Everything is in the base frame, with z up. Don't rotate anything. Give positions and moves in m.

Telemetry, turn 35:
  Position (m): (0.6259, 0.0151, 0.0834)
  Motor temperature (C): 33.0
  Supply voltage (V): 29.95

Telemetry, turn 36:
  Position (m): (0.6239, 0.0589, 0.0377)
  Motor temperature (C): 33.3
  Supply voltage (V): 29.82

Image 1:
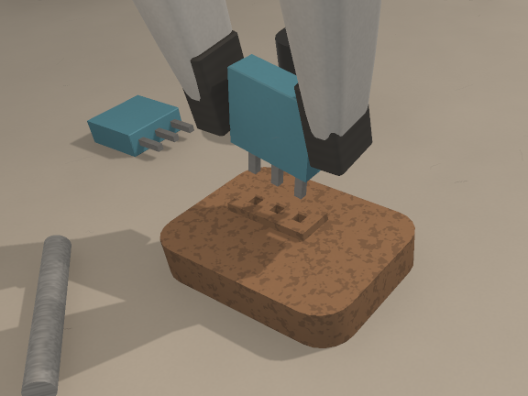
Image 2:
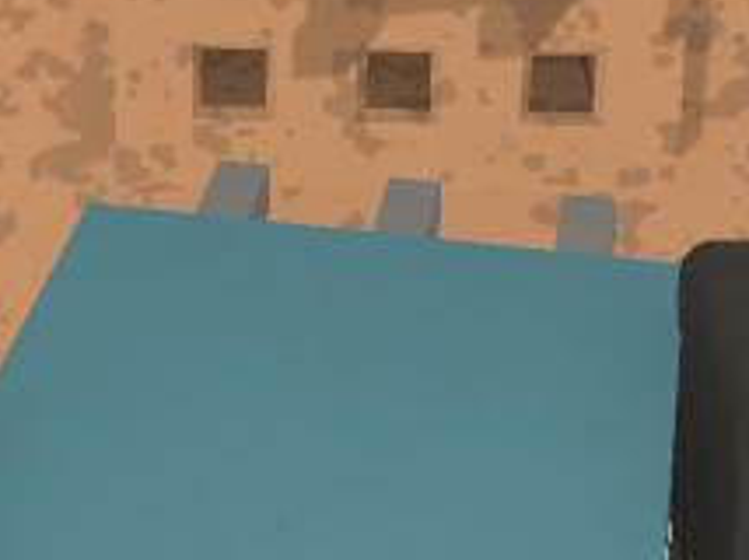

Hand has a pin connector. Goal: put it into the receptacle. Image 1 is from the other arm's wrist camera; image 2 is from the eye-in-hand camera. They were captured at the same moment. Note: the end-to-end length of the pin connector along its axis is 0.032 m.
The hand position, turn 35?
(0.6259, 0.0151, 0.0834)
